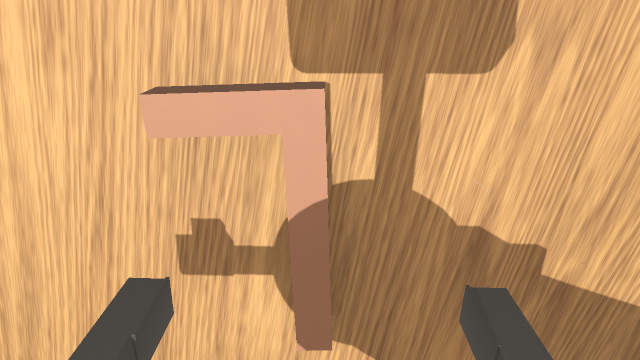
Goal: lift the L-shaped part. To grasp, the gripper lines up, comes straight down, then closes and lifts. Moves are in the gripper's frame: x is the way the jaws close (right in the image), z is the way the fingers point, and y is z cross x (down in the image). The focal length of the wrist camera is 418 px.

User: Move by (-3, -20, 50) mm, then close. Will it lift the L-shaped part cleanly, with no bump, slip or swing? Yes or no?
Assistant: Yes

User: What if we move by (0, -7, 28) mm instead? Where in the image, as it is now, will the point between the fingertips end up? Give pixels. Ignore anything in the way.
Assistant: (318, 241)

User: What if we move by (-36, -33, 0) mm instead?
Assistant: (211, 214)

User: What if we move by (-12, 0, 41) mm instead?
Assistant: (291, 239)

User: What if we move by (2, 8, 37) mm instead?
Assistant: (323, 262)

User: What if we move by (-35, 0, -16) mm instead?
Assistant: (205, 328)

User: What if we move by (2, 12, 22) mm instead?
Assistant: (321, 289)
